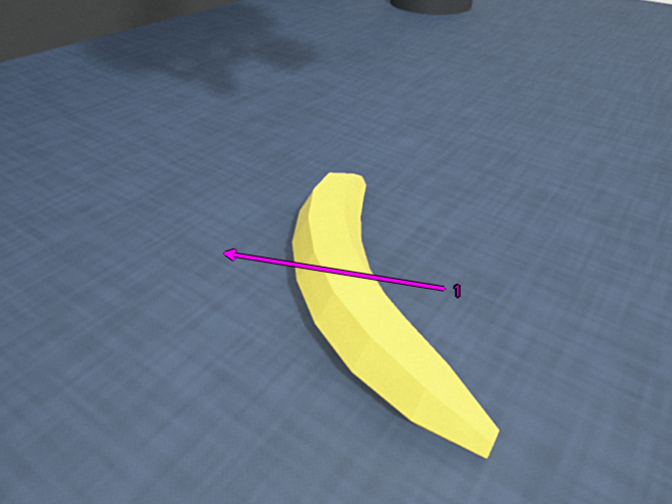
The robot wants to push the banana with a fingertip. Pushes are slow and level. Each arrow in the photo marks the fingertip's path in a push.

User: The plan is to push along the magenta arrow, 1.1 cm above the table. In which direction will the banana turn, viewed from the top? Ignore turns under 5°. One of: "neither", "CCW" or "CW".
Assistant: CW
